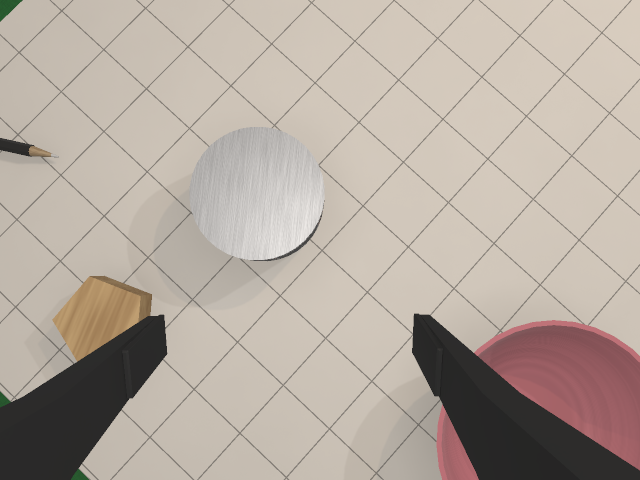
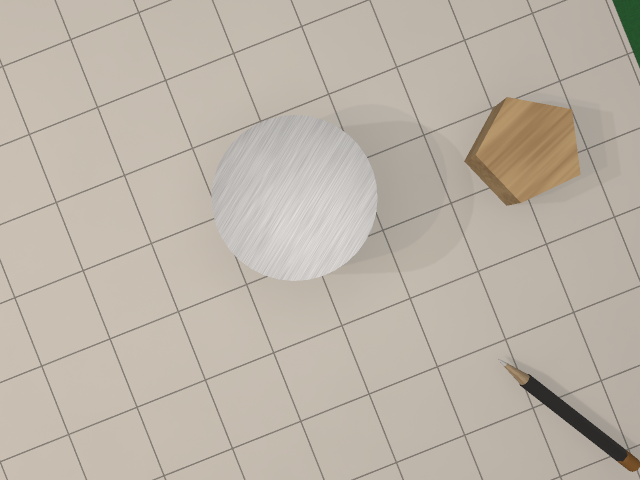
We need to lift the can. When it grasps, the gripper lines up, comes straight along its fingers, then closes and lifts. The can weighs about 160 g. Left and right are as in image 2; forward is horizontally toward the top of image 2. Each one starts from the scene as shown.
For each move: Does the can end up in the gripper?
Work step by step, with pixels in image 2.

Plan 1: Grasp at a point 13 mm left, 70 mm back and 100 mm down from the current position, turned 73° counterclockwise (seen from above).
Open fingertips: (222, 252) and (343, 121)
Their height above the table: 28 mm
Way in: clear.
The fingers overlap it by 10 mm from their tips.
Width at the pads: 84 mm
Once gripped, the pads press on it about 5° from head-on.
Weight: about 160 g
Center of mass: (296, 201)
The pads can hold that.
Answer: Yes.

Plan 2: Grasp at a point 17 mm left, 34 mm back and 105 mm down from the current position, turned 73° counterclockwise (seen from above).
Open fingertips: (217, 184) and (335, 56)
Their height above the table: 23 mm
Way in: a finger hits the can at (213, 183).
Answer: No.

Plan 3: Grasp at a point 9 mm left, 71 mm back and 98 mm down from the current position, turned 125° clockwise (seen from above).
Open fingertips: (211, 231) and (368, 143)
Their height above the table: 30 mm
Way in: clear.
The fingers overlap it by 7 mm from their tips.
Width at the pads: 84 mm
Once gripped, the pads press on it head-on.
Weight: about 160 g
Center of mass: (296, 201)
The pads can hold that.
Answer: Yes.

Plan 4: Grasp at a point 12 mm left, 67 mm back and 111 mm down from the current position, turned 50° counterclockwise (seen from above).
Open fingertips: (210, 218) and (364, 149)
Their height above the table: 16 mm
Way in: clear.
The fingers overlap it by 21 mm from their tips.
Width at the pads: 84 mm
Once gripped, the pads press on it head-on.
Weight: about 160 g
Center of mass: (296, 201)
The pads can hold that.
Answer: Yes.
